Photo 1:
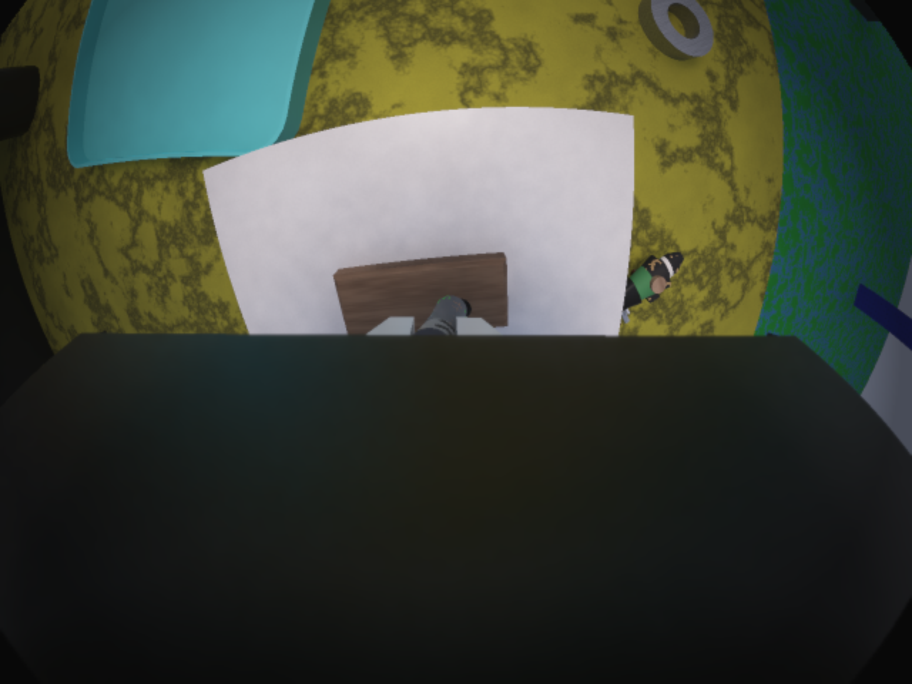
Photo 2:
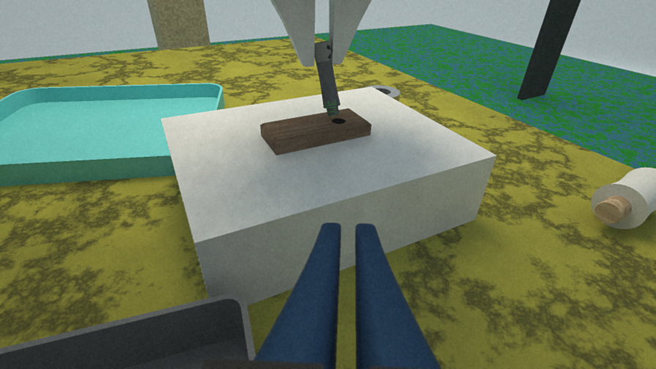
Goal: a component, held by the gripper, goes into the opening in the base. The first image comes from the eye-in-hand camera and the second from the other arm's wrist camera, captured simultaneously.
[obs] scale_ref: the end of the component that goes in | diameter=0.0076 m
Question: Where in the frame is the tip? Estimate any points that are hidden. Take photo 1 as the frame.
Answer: (452, 306)
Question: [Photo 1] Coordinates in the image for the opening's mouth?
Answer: (459, 309)
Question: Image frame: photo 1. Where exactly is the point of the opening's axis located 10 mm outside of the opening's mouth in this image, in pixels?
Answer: (460, 322)
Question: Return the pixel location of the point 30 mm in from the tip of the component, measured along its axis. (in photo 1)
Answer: (439, 331)
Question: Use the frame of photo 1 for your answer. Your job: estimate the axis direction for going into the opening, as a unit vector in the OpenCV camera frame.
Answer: [0.00, -0.50, 0.87]
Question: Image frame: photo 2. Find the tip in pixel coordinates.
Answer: (333, 114)
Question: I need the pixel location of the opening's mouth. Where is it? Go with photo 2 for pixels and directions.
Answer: (338, 121)
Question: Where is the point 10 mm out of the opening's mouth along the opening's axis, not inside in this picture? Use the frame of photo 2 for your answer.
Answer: (339, 106)
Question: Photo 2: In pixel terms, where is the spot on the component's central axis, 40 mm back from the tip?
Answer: (321, 48)
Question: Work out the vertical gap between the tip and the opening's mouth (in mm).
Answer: 3.6 mm
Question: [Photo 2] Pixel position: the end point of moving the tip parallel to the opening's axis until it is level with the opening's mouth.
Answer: (333, 119)
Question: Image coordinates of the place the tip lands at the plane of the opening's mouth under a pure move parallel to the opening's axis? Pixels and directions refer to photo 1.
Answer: (452, 302)
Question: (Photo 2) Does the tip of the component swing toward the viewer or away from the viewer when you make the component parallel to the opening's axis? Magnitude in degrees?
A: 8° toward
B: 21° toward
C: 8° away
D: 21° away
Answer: C
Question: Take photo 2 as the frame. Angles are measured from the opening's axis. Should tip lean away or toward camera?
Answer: away
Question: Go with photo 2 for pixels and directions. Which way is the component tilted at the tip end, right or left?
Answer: Right
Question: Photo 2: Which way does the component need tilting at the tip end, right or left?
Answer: Left
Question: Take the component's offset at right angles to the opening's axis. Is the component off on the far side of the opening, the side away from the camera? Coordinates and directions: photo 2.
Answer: Yes
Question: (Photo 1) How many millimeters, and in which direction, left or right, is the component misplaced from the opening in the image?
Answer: 2.4 mm, left
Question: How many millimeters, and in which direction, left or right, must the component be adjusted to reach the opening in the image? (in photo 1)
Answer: 2.4 mm, right
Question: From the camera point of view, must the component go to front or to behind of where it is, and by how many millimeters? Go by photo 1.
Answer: To behind, 3.1 mm
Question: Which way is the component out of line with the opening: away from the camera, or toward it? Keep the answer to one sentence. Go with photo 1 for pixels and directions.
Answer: It is out of line toward the camera.
